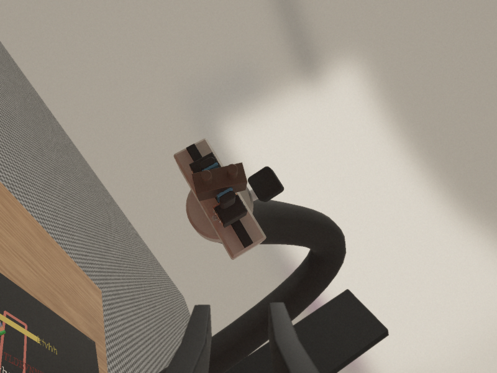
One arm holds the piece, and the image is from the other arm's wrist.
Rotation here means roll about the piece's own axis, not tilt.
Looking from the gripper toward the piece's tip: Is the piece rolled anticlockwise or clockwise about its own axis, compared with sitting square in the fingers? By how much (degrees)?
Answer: 16 degrees anticlockwise

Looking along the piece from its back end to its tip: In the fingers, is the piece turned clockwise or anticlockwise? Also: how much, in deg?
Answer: 16 degrees anticlockwise

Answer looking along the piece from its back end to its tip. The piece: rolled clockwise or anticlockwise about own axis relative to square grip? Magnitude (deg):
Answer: 16 degrees anticlockwise

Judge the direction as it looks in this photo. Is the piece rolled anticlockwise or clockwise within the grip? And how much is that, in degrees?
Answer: 16 degrees clockwise
